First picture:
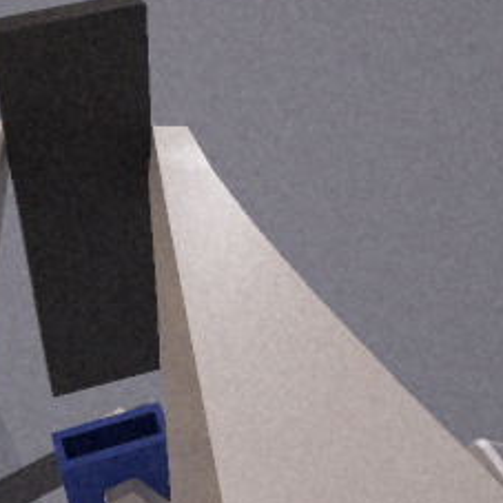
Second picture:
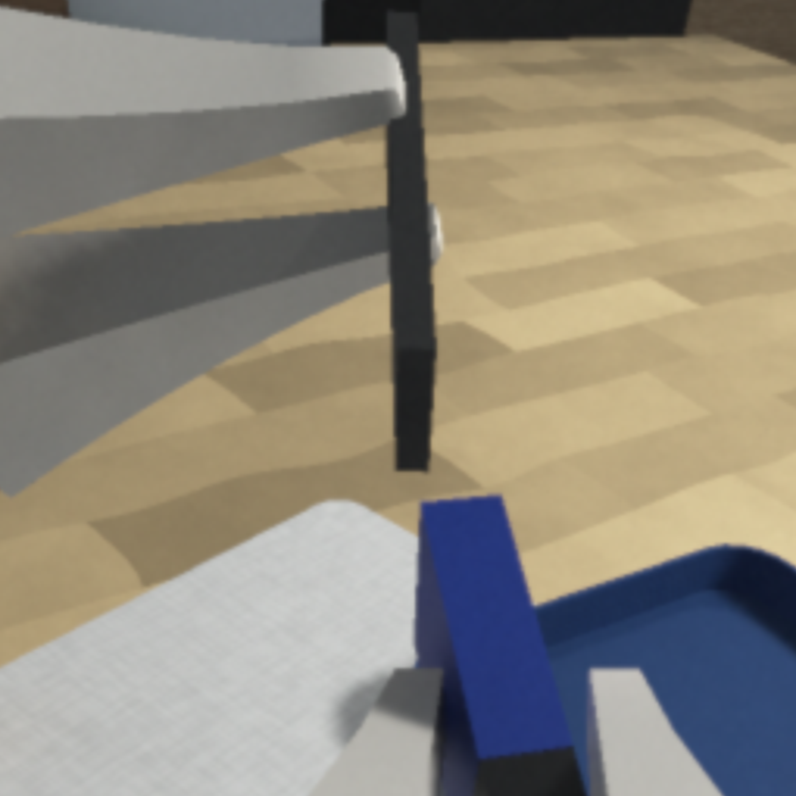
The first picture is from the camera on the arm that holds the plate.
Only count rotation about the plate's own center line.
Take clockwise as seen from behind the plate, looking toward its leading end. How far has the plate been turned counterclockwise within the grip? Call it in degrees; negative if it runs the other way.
16
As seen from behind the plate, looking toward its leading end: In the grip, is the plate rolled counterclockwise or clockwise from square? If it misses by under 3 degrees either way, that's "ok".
Counterclockwise
